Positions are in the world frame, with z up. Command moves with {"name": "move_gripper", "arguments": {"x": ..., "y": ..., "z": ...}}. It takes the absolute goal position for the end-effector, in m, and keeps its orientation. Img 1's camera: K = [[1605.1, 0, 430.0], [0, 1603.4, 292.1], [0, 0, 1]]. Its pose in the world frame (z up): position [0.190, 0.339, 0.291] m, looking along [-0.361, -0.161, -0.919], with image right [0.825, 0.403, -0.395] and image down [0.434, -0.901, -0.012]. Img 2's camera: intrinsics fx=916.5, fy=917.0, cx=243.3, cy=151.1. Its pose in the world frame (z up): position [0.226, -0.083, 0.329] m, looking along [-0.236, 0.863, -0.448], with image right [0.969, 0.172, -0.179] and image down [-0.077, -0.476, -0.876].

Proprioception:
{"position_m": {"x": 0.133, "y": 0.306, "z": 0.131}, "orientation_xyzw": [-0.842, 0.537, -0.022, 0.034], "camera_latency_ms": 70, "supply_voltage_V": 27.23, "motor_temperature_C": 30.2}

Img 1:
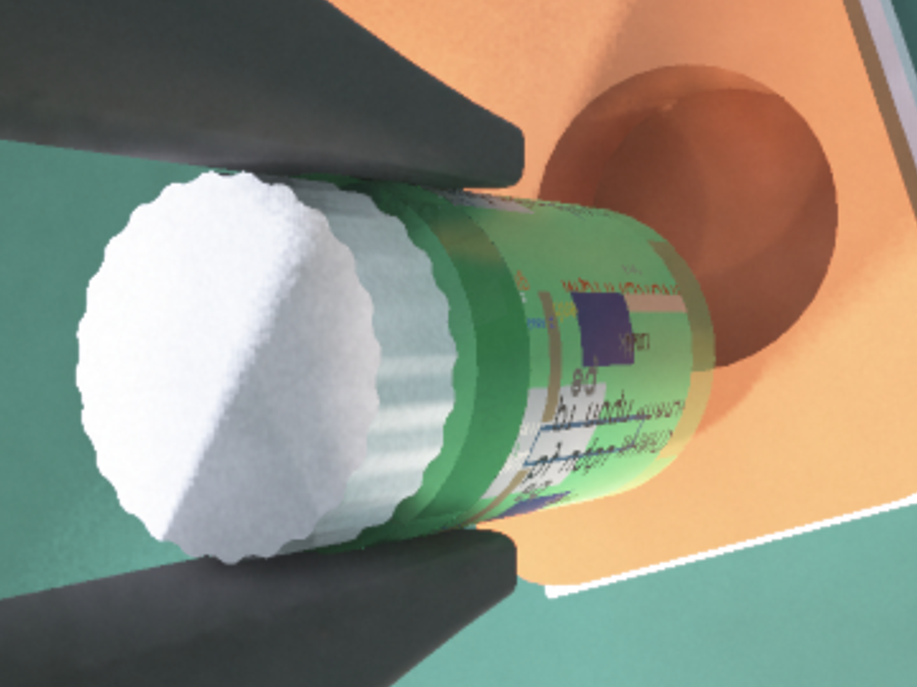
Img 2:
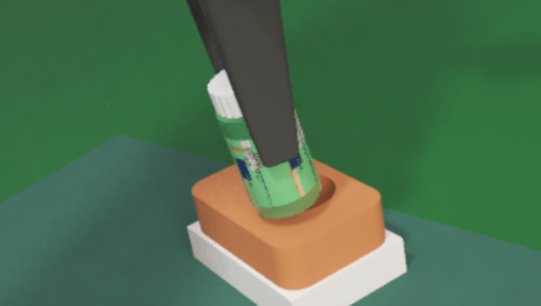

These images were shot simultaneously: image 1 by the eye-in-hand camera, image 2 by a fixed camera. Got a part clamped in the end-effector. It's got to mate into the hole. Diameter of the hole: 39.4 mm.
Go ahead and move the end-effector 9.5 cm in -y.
{"name": "move_gripper", "arguments": {"x": 0.133, "y": 0.211, "z": 0.131}}
